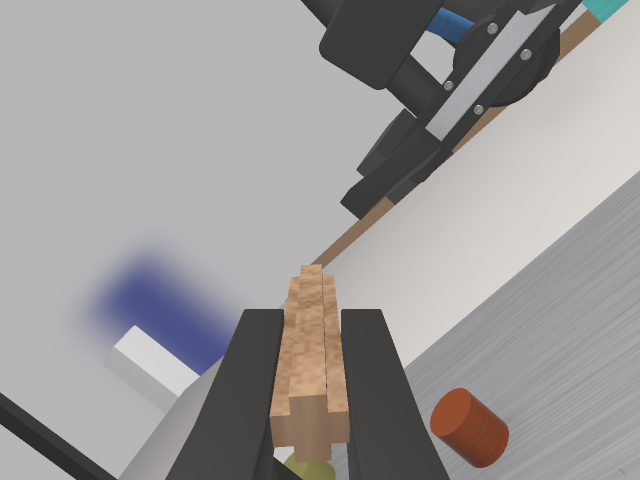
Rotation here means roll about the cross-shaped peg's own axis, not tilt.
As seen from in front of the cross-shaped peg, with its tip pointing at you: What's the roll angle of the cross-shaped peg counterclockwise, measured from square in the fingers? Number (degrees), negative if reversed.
-4
